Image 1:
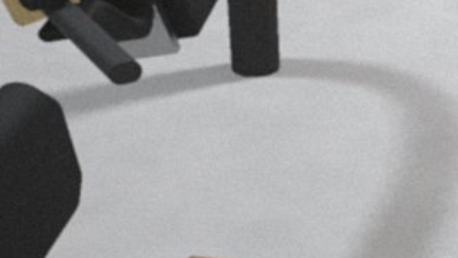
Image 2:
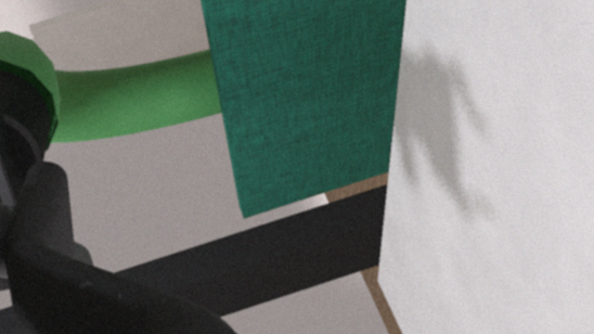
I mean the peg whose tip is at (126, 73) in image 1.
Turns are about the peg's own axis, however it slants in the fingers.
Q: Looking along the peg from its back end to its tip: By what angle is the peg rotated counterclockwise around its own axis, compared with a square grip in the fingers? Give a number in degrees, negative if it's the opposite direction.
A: 18
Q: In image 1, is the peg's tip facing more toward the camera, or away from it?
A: Toward
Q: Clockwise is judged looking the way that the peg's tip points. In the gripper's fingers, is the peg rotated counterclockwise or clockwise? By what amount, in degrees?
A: Counterclockwise, 18 degrees
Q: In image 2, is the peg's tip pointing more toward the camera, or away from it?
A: Away
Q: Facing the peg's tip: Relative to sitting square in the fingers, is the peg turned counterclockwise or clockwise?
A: Clockwise
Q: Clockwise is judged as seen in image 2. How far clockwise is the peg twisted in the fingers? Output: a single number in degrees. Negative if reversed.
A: -18
